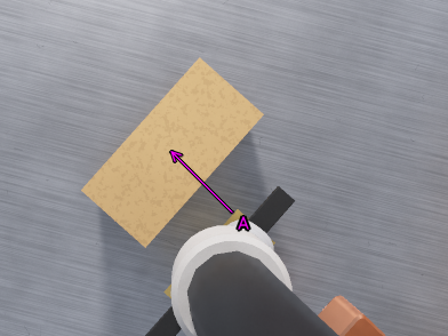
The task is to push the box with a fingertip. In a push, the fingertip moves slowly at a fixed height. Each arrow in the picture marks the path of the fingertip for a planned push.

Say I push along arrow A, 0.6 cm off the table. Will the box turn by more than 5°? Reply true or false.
false
